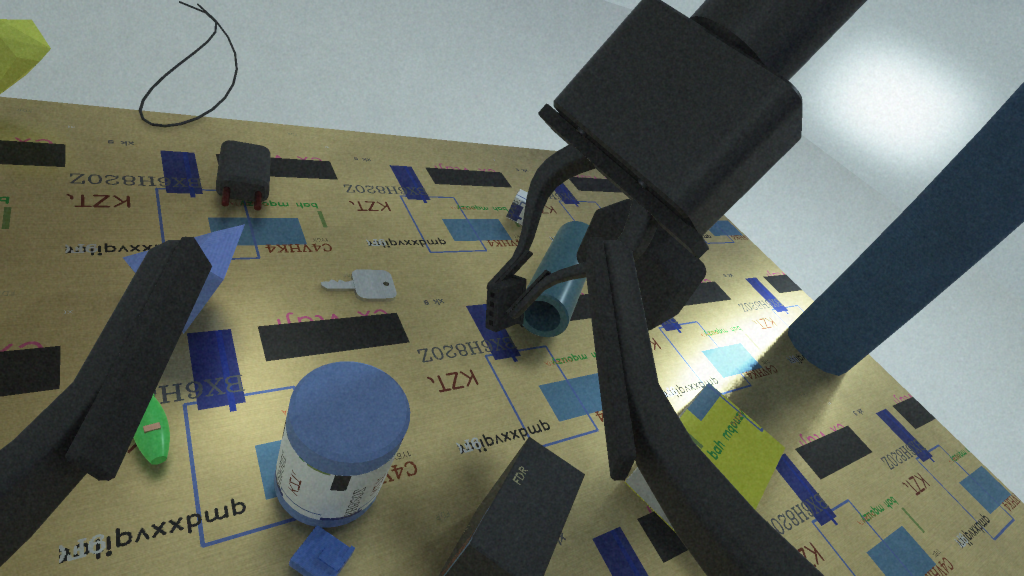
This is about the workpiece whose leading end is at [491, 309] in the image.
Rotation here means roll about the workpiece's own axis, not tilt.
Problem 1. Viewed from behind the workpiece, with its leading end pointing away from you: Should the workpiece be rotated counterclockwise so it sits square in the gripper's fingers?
Yes
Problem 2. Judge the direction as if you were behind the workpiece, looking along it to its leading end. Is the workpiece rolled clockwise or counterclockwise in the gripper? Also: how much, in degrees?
Clockwise, 27°
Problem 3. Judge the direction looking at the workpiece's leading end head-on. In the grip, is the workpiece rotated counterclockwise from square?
Yes
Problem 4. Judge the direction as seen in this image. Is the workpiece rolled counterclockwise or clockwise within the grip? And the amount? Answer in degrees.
Counterclockwise, 27°
